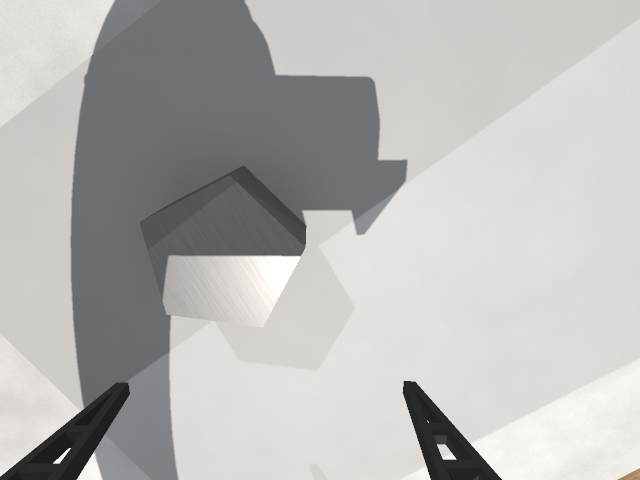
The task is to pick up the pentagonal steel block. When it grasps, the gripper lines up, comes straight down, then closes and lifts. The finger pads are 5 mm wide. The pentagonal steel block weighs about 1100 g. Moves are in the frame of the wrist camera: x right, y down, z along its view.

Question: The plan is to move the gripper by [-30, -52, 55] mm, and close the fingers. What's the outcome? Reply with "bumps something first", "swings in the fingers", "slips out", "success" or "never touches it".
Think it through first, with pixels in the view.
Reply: Open fingertips: [123, 238] and [319, 240]
Their height above the table: 24 mm
Way in: clear.
The fingers overlap it by 14 mm from their tips.
Width at the pads: 73 mm
Once gripped, the pads press on it about 5° from head-on.
Weight: about 1100 g
Center of mass: [229, 247], 8 mm horizontally from the middle of where it's gripped
The pads can hold that.
Answer: success
